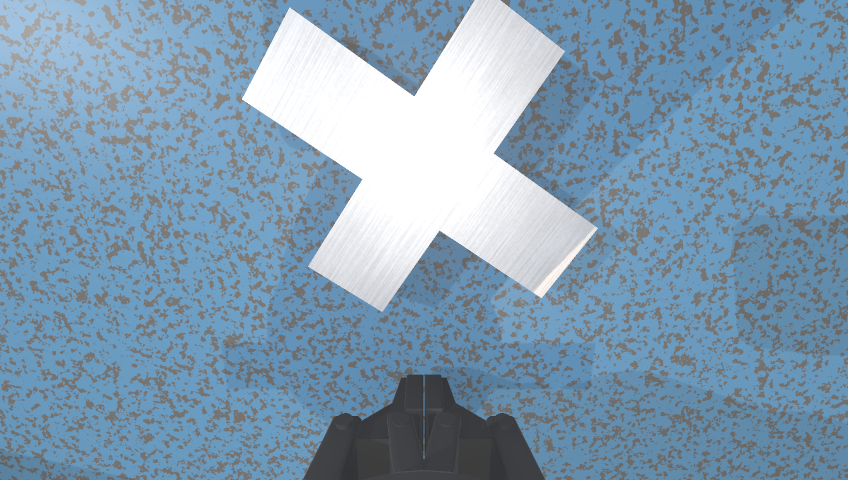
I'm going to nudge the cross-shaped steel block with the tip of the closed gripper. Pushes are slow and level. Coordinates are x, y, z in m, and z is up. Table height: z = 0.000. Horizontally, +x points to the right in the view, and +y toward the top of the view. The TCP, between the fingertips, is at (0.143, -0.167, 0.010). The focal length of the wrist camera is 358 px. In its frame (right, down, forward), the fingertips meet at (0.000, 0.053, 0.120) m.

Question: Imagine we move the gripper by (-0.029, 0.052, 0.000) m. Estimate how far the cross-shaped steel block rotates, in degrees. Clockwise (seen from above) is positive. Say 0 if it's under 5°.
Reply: 27

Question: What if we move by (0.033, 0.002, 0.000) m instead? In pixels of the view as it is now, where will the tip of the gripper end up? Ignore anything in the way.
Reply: (522, 394)
